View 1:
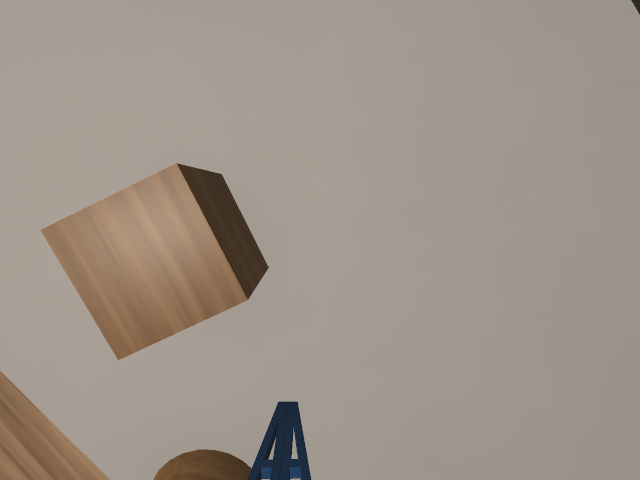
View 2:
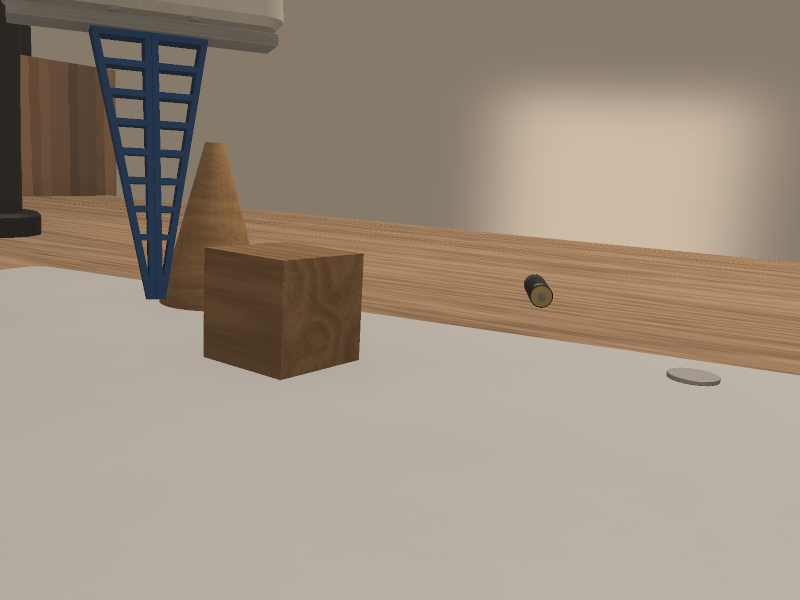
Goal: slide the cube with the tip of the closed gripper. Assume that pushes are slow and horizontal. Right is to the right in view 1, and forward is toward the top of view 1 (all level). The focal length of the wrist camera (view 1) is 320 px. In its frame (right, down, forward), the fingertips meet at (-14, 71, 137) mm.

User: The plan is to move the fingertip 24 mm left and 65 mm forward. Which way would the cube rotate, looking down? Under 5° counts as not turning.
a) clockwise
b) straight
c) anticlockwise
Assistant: c

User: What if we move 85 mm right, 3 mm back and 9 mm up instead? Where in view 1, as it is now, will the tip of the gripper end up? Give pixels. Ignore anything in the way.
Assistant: (494, 423)
